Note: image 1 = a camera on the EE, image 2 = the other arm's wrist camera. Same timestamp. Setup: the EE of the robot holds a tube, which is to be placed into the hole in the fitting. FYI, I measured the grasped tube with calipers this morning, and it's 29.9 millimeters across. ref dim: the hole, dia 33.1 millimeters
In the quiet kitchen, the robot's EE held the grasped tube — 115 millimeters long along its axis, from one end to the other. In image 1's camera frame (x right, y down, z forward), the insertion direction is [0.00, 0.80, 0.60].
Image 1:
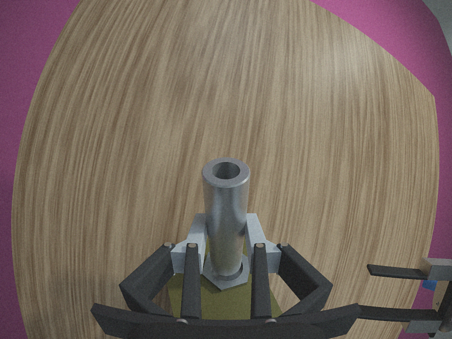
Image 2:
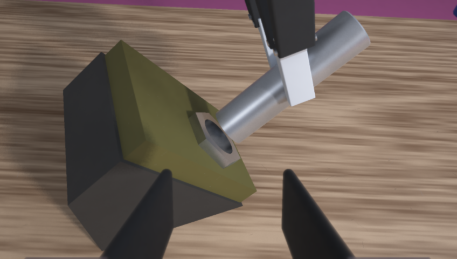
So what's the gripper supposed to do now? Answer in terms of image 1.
It's lined up and straight, so guide it straight in.
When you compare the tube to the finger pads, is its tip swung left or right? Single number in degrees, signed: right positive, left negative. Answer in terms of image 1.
0.1
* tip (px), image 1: (226, 262)
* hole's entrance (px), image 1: (226, 266)
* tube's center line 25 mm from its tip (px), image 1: (226, 249)
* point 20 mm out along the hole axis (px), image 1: (226, 257)
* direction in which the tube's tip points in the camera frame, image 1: [0.00, 0.80, 0.60]
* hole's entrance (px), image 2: (218, 136)
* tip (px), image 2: (228, 127)
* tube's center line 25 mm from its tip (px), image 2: (253, 107)
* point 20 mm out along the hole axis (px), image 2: (238, 121)
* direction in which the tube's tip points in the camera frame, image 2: [-0.76, 0.59, 0.27]
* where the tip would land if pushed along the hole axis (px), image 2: (218, 135)
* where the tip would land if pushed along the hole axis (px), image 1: (226, 267)
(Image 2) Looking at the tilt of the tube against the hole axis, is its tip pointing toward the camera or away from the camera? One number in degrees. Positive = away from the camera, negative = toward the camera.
0.0
